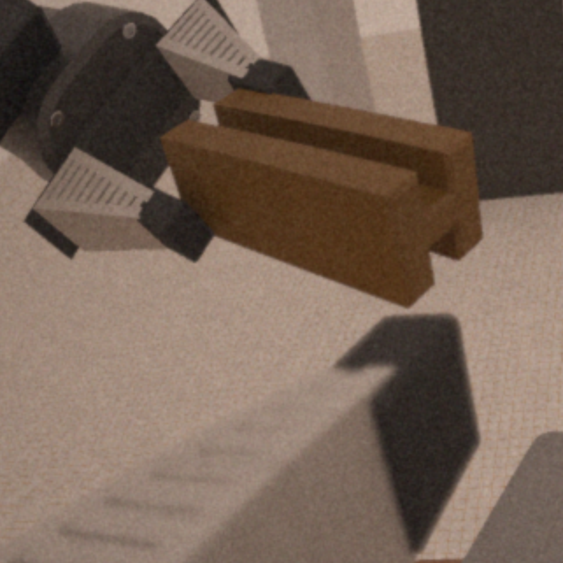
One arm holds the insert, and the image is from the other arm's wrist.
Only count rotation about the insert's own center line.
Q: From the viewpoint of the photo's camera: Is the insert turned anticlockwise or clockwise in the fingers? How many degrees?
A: 23 degrees clockwise
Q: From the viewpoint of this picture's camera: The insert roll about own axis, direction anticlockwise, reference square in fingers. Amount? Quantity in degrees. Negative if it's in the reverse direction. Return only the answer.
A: -23
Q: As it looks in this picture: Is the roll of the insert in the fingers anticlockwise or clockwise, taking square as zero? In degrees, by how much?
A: 23 degrees clockwise
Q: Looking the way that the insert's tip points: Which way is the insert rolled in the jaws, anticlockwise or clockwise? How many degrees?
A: 23 degrees anticlockwise
